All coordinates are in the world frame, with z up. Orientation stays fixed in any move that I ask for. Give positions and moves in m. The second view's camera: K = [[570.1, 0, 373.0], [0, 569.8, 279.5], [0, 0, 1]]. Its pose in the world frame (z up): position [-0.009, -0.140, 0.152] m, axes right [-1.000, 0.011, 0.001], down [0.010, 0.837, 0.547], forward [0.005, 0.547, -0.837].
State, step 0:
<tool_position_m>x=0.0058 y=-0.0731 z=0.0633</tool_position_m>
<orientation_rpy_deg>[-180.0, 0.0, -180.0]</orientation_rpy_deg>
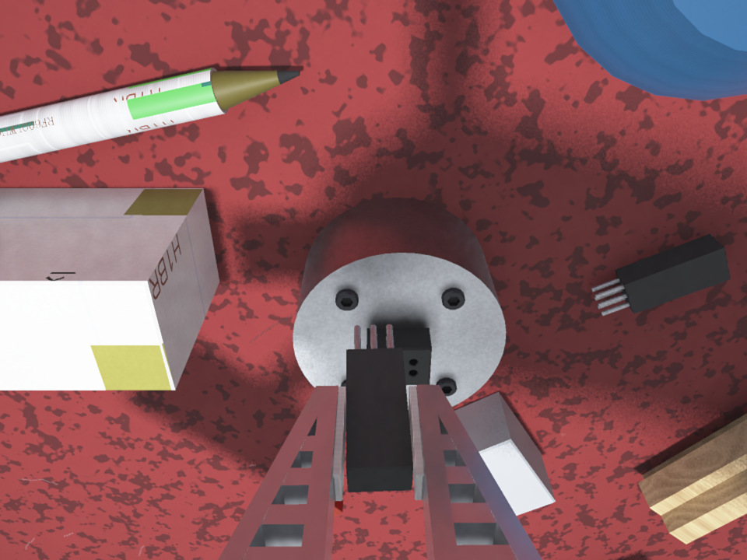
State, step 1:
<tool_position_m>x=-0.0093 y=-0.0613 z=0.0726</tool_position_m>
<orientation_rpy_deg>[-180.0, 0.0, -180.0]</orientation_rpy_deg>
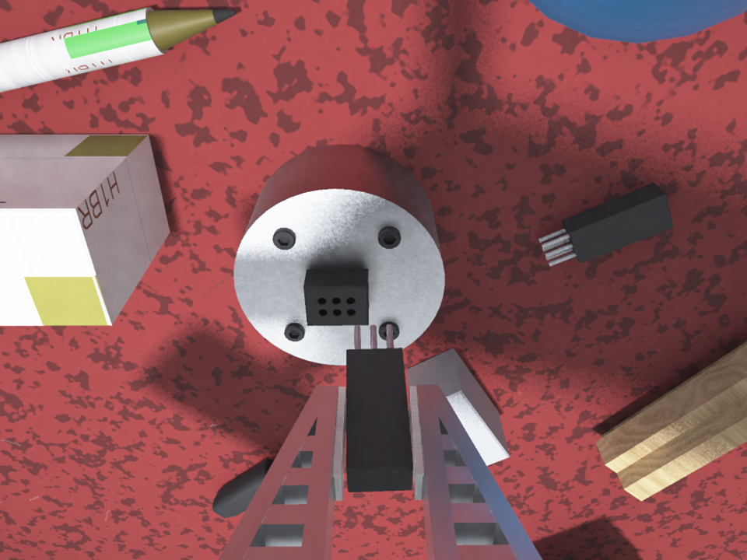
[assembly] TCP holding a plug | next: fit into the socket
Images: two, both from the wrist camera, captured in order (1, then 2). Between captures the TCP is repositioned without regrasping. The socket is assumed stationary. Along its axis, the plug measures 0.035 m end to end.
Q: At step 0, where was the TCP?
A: x=0.0058 y=-0.0731 z=0.0633
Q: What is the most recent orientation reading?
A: [-180.0, 0.0, -180.0]
